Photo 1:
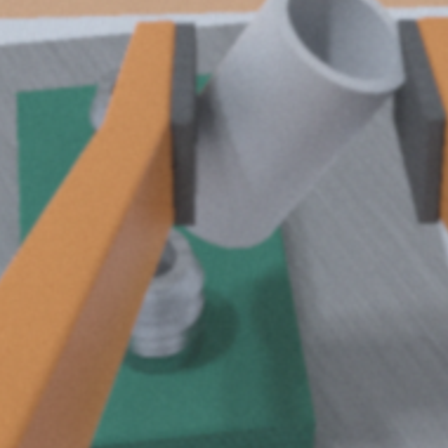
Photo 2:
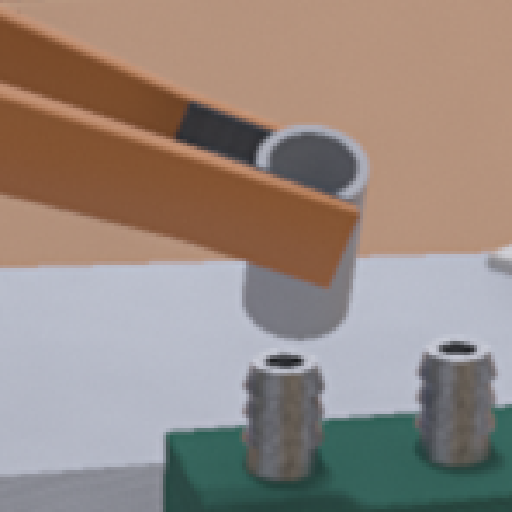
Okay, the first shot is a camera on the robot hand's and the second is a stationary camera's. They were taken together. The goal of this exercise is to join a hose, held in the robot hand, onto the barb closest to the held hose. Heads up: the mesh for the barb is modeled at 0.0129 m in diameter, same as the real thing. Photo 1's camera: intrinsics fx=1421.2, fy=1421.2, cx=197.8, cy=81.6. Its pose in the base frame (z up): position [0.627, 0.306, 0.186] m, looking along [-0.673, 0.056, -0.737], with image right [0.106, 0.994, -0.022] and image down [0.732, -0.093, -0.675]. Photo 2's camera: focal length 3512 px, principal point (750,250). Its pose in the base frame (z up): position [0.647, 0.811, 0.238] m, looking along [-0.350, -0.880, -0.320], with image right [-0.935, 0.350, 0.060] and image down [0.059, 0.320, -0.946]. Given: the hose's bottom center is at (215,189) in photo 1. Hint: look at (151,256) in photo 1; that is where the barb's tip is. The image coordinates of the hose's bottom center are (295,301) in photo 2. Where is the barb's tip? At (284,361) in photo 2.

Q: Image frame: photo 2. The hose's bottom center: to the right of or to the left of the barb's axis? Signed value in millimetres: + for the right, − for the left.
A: 1.5
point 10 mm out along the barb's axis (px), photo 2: (285,300)
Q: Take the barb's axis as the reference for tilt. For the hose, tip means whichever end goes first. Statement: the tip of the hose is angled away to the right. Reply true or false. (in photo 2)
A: false
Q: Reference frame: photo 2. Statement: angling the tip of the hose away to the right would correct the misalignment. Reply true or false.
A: true
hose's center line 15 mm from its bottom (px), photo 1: (276,113)
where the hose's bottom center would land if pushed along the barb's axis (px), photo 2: (294,380)
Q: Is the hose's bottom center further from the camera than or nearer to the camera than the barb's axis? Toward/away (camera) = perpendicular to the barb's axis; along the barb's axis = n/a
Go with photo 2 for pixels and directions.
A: nearer
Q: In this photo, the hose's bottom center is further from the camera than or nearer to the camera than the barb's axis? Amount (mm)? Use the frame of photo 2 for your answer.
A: 8.0 mm nearer
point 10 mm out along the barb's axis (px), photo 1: (147,207)
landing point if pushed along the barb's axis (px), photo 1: (217,253)
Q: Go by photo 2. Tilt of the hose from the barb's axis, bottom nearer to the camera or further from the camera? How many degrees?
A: 27° further
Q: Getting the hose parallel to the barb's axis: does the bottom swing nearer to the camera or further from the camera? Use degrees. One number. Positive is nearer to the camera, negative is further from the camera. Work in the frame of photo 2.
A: 27
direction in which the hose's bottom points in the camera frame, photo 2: [-0.18, 0.69, 0.70]
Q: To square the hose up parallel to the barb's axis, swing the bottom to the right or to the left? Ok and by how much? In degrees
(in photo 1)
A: 27° right
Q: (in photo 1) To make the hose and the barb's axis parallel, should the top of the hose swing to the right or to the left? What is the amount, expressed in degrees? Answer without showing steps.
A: 27° left
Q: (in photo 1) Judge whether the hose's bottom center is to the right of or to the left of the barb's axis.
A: right
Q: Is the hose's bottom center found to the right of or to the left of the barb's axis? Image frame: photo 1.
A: right
